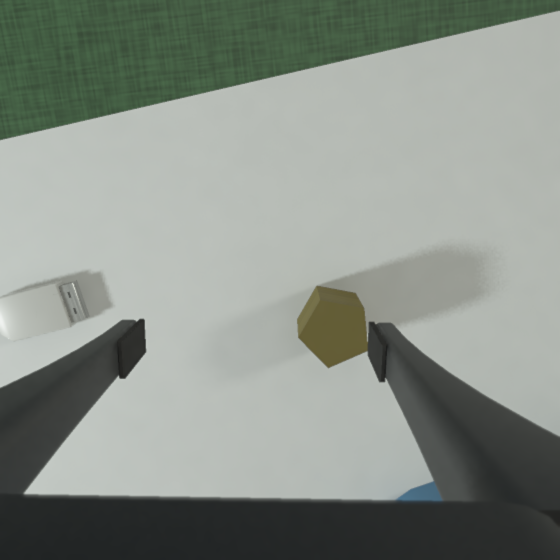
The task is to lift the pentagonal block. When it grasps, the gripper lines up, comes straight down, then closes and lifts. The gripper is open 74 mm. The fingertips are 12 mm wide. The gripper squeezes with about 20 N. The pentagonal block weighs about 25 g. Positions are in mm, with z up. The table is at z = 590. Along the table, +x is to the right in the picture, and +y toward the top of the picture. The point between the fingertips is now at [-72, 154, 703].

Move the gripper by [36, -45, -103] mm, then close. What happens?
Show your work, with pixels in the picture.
Open fingertips: [266, 354] and [400, 356]
Their height above the table: 10 mm
Way in: clear.
The fingers overlap it by 23 mm from their tips.
They only catch its edge, so the first finger pushes it aside.
Answer: A finger catches its edge, and pushes it aside.

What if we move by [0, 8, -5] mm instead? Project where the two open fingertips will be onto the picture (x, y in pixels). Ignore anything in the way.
[148, 308] and [366, 311]

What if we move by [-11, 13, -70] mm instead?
[161, 261] and [321, 262]

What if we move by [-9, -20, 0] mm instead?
[122, 390] and [338, 393]

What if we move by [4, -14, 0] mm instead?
[158, 375] and [376, 378]
